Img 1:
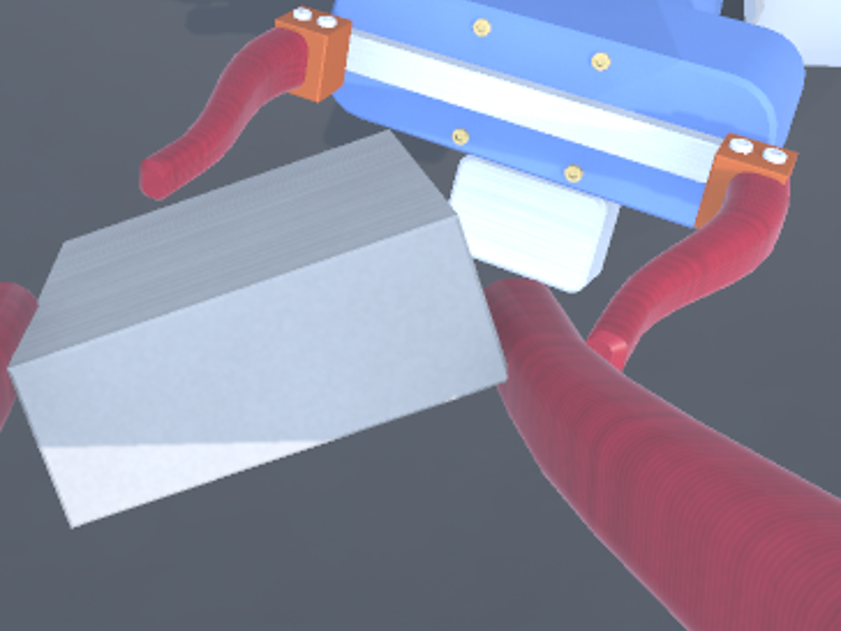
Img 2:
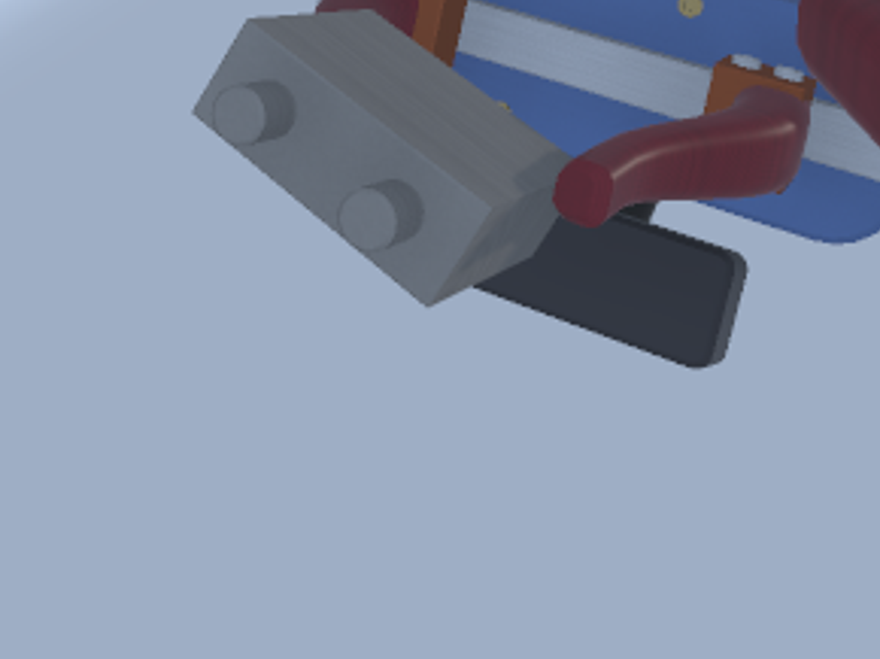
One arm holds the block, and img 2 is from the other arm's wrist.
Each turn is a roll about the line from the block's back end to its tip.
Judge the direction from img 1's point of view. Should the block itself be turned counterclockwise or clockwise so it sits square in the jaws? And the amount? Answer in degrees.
19° clockwise
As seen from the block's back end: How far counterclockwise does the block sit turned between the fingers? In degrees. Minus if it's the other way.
19
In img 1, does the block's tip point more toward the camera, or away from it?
Away
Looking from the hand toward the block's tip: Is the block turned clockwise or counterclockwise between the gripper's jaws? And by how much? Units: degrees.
19° counterclockwise
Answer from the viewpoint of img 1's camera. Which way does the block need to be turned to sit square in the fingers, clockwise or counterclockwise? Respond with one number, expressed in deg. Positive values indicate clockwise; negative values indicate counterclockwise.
19
